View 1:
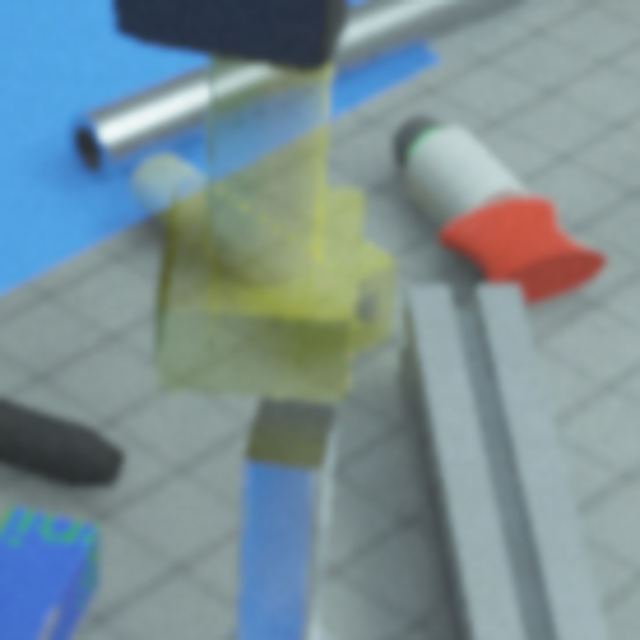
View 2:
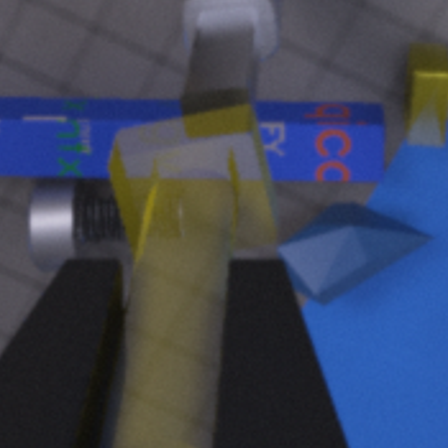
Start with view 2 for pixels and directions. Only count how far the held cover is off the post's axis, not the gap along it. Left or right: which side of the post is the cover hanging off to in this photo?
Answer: left

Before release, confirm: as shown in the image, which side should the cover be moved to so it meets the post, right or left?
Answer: Right

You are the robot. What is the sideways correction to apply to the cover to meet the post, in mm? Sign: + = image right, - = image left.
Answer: +1.3 mm

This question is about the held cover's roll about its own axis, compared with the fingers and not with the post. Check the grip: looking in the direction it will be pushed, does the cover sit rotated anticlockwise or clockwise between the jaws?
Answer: It sits rotated anticlockwise between the jaws.

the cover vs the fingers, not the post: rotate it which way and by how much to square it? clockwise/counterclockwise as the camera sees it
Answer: clockwise, 12°

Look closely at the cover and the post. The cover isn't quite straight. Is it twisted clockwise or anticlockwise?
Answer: anticlockwise

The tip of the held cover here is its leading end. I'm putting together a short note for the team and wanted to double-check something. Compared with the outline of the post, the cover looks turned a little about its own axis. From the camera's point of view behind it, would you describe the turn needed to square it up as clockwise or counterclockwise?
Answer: Clockwise

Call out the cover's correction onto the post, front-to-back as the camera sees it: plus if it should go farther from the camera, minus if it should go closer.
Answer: -4.5 mm

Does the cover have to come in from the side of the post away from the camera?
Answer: Yes

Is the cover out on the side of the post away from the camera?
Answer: Yes
